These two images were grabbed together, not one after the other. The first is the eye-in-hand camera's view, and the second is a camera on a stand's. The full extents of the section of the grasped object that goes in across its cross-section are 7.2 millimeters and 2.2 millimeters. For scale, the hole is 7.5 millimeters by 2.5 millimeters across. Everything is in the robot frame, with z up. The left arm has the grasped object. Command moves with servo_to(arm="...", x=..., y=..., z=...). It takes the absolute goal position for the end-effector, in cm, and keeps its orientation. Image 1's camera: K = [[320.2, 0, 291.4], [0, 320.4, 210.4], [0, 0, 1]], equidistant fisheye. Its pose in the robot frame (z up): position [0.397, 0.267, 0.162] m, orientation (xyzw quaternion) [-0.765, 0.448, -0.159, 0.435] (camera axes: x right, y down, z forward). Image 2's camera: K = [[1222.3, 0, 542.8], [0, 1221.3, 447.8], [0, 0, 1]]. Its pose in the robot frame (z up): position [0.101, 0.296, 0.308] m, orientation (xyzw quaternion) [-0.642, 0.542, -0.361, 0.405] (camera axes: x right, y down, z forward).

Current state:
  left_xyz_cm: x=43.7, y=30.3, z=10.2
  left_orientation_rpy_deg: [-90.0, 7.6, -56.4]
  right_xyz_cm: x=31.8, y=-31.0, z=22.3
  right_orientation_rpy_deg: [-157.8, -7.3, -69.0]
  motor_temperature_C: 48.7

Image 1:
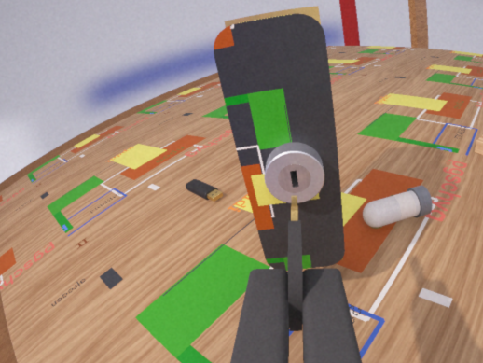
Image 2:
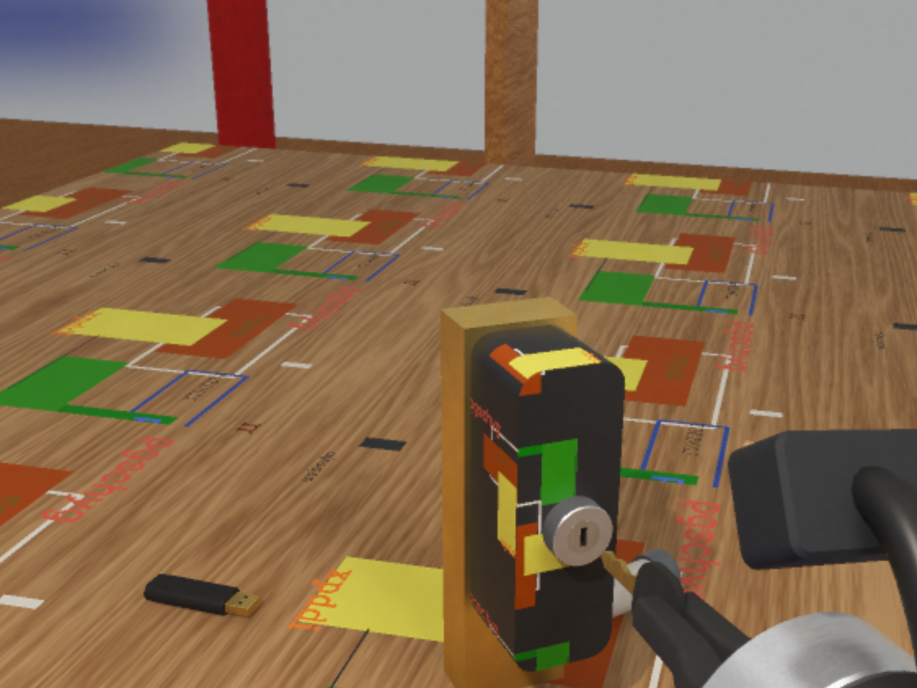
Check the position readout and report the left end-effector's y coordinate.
30.3 cm
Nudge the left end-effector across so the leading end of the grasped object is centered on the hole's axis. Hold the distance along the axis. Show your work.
Now at x=43.7, y=30.3, z=10.2
Move by x=0.0, y=0.0, z=-0.1
x: 43.7 + 0.0 = 43.7
y: 30.3 + 0.0 = 30.3
z: 10.2 - 0.1 = 10.1
=> servo_to(arm="left", x=43.7, y=30.3, z=10.1)
